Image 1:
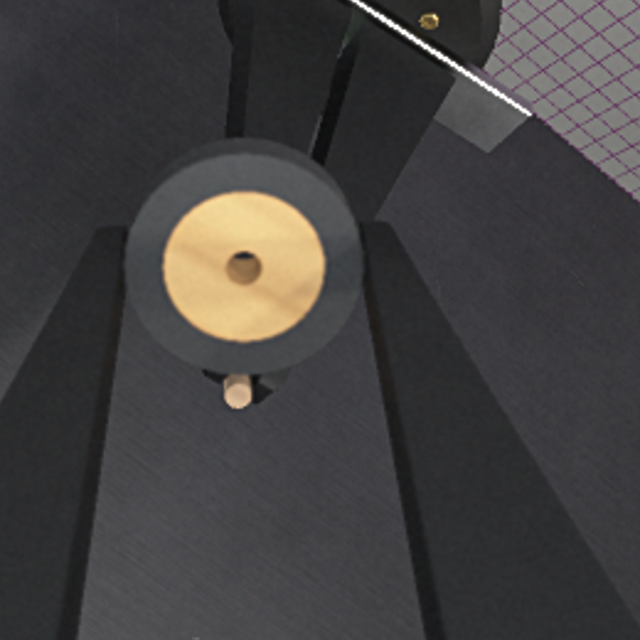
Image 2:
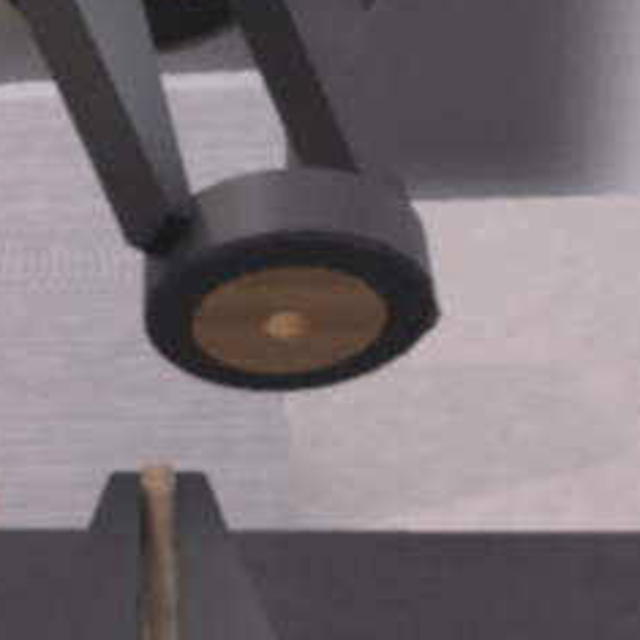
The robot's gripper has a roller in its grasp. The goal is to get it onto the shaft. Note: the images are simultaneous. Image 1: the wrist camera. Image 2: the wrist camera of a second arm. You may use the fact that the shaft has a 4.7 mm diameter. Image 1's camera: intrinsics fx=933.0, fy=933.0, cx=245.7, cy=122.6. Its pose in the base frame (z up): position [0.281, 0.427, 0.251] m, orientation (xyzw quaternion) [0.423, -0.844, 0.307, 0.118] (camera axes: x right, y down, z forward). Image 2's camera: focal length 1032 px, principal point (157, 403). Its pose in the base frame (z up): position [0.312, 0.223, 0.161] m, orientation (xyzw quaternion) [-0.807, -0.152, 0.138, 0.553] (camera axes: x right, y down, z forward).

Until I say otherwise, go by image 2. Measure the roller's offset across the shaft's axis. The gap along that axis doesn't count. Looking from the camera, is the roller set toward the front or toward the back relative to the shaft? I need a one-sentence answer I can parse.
It is set toward the front.
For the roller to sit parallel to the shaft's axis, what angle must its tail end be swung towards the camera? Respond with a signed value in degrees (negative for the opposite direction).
+3.3
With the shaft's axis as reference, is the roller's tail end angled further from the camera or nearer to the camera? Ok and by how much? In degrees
further, 3.3°
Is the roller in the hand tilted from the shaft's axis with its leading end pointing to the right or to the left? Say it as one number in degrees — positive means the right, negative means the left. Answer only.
-1.7
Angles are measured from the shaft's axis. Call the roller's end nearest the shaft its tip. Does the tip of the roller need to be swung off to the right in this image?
Yes.
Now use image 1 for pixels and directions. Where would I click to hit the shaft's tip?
(238, 396)
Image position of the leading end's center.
(243, 244)
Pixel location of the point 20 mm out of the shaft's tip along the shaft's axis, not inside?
(246, 461)
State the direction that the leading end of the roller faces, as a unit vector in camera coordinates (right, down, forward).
[-0.01, -0.26, 0.97]
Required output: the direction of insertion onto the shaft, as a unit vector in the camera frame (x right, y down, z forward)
[-0.07, -0.23, 0.97]
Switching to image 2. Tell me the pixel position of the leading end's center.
(287, 325)
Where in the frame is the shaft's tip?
(156, 468)
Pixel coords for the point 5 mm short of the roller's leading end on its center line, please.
(285, 291)
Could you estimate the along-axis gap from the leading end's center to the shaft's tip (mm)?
8 mm
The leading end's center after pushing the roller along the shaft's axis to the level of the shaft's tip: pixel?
(293, 382)
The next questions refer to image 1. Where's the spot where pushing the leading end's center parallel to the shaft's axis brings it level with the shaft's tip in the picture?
(240, 227)
